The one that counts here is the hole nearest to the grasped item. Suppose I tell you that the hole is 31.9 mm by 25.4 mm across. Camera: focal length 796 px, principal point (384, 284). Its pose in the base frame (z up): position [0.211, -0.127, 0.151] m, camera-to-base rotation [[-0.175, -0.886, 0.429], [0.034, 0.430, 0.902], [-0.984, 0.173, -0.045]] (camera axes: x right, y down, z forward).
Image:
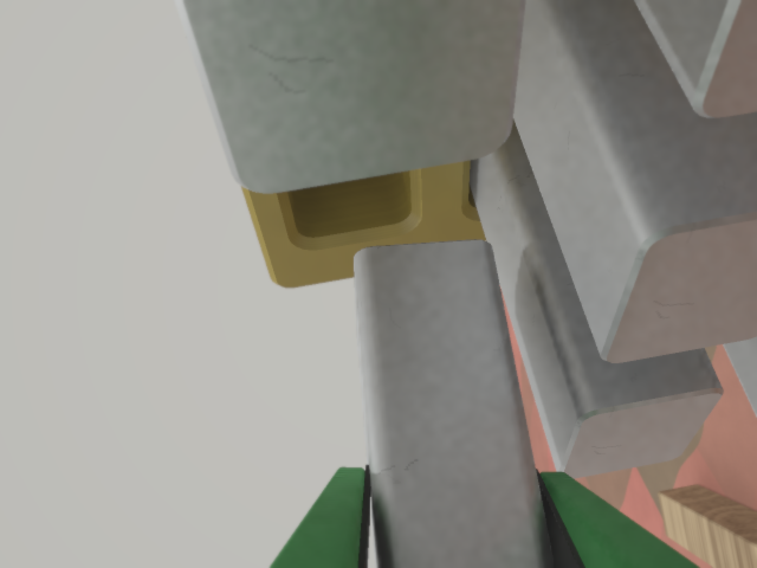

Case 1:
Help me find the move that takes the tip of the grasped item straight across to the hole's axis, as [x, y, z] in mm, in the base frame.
[-0.9, 6.9, 8.5]
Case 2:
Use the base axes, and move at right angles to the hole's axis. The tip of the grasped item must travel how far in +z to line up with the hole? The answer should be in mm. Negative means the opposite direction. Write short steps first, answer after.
Move right ≈ -8.9 mm, along [0.01, -0.07, -1.00]
Move away from the camera ≈ 6.4 mm, along [-0.13, 0.99, -0.07]
z: -8.9 × -1.0 + 6.4 × -0.07 = 8.5 mm
Answer: 8.5
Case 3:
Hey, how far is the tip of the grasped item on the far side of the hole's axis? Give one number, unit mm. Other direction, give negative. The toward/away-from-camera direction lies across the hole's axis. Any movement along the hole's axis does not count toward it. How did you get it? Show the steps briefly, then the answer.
Tip at (419, 288), hole at (350, 191)
Gap along the axis ≈ 30.5 mm
Pushed straight in, it lands at (389, 161)
Its miss has a component of 21.1 px toward the camera
Scale that way ≈ 3.29 px/mm
Offset = 21.1 / 3.29 = 6.4 mm
Answer: -6.4
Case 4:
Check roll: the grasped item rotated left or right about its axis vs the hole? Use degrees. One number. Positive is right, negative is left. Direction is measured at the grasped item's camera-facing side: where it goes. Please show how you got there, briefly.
Across its tip, its midline runs from (358, 292) to (480, 284)
Matched to the hole, that would run from (358, 295) to (480, 282)
So it's rolled about 4° right
Answer: 4
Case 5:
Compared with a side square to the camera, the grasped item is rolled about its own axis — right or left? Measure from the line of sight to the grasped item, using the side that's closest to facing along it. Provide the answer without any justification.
right
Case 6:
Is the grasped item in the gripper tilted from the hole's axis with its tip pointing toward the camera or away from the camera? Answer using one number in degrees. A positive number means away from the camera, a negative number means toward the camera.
-1
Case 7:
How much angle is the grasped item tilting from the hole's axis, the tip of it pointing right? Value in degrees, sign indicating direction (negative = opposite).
5
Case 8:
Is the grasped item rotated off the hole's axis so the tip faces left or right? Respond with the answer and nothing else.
right
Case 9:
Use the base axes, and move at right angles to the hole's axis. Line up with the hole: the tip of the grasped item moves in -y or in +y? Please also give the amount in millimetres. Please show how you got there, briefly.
Move right ≈ -8.9 mm, along [0.01, -0.07, -1.00]
Move away from the camera ≈ 6.4 mm, along [-0.13, 0.99, -0.07]
y: -8.9 × -0.07 + 6.4 × 0.99 = 7.0 mm
Answer: 7.0 mm +y
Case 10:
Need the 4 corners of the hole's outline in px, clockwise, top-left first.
(275, 147), (409, 125), (413, 228), (300, 247)
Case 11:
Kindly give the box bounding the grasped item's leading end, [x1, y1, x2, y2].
[356, 238, 490, 331]
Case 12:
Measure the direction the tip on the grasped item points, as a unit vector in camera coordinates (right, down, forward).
[-0.09, -0.84, 0.53]
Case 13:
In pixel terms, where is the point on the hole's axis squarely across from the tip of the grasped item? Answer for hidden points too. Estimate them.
(374, 317)
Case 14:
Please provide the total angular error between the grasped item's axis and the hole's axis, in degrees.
5
